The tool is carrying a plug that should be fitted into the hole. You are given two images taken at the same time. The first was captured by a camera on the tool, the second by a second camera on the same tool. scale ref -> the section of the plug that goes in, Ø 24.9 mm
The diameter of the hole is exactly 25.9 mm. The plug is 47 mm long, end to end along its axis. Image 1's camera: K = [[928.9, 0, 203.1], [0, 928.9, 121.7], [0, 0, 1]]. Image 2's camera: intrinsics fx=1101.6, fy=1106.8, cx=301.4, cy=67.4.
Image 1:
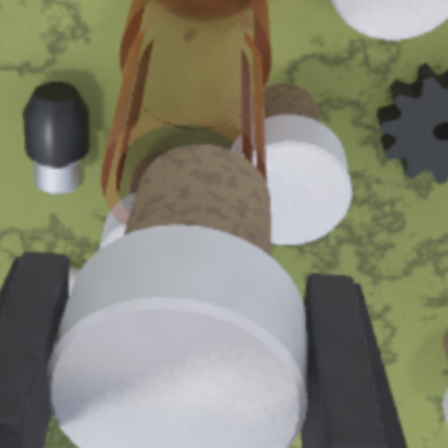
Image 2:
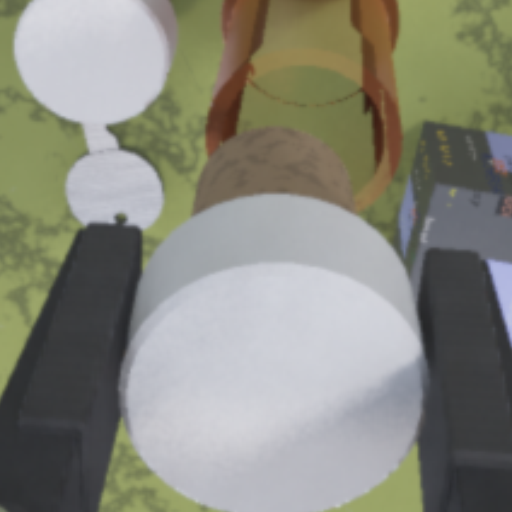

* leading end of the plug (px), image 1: [204, 201]
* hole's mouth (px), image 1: [184, 183]
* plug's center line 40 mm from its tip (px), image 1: [179, 367]
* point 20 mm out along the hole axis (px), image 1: [178, 248]
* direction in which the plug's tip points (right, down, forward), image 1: [0.08, -0.50, 0.86]
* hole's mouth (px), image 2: [303, 140]
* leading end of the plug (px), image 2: [274, 197]
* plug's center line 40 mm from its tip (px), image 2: [274, 365]
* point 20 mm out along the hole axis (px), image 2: [299, 204]
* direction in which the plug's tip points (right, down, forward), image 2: [-0.03, -0.38, 0.92]
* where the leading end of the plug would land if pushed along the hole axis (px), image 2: [277, 162]
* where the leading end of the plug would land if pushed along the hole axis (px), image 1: [206, 166]
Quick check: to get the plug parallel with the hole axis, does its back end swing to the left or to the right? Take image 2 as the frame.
left
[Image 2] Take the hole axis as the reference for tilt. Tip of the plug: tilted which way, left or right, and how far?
3° to the left
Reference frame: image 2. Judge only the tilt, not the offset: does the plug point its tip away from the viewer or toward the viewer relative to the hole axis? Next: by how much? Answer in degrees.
away, 1 degree
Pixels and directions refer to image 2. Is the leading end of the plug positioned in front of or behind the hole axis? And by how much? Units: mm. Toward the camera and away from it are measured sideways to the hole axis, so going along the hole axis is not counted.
behind, 4.2 mm
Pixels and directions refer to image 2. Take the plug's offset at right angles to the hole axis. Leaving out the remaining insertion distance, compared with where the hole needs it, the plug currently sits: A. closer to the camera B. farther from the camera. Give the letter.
B
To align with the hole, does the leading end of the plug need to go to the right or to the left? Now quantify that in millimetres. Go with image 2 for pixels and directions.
right, 3.8 mm
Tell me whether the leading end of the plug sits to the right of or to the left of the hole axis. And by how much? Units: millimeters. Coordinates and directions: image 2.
left, 3.8 mm
